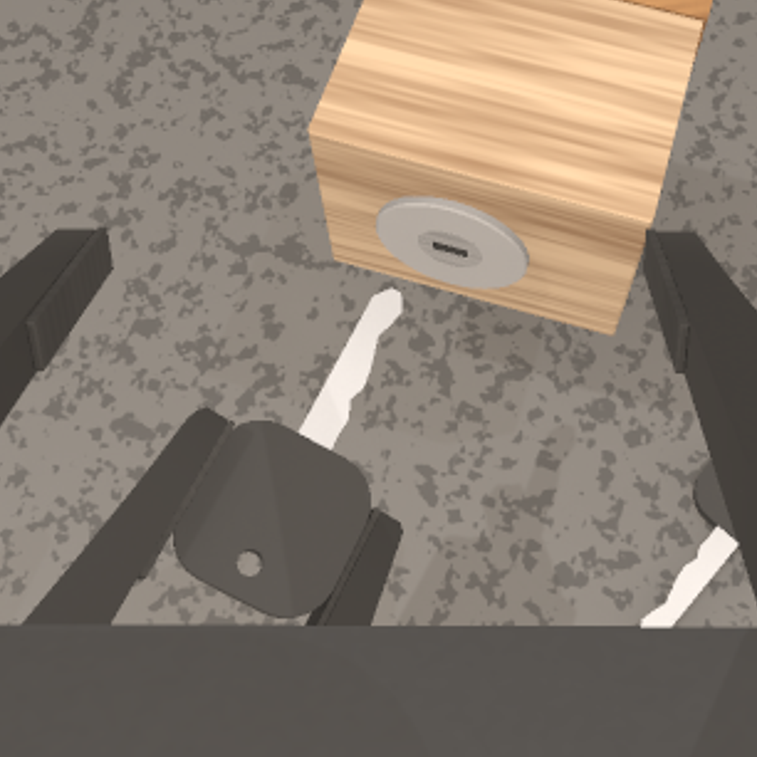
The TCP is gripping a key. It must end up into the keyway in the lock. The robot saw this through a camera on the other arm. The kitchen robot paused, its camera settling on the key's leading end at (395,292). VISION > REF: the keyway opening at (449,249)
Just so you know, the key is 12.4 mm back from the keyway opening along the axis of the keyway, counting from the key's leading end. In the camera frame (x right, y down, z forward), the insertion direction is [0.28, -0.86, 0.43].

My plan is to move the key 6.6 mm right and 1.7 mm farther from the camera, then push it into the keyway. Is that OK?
Not yet. Tilt the key's tail end 7.6° right, pivoting on its tip. Roll it 15.7° counterclockwise, as seen from its tail end. Then make that move, and push it straight in.
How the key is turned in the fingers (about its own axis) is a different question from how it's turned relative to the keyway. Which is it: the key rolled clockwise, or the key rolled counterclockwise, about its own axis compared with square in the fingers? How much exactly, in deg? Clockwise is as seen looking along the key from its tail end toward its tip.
Hard to tell from this view: probably between 8.0° clockwise and 25.0° counterclockwise. A closer look or another angle would help.
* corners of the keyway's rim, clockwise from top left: (432,241), (467,250), (467,257), (432,248)
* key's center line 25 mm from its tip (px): (328,415)
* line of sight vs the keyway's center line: 63.2°
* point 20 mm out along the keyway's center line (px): (416,347)
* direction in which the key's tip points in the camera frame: [0.40, -0.80, 0.45]
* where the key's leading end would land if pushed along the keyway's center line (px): (416,233)
